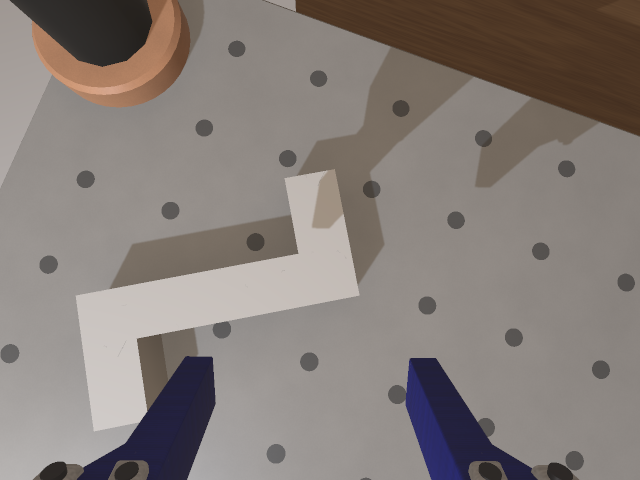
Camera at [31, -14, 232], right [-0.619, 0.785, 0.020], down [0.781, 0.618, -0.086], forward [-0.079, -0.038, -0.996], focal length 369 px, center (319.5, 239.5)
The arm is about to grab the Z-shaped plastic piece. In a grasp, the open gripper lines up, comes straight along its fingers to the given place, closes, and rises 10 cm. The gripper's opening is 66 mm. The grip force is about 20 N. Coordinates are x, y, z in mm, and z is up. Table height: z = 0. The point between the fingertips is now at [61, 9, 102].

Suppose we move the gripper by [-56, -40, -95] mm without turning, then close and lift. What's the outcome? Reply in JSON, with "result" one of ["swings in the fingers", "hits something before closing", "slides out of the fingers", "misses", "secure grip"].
{"result": "secure grip"}

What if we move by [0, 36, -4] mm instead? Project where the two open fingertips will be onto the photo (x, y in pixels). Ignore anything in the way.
[298, 443] and [486, 444]
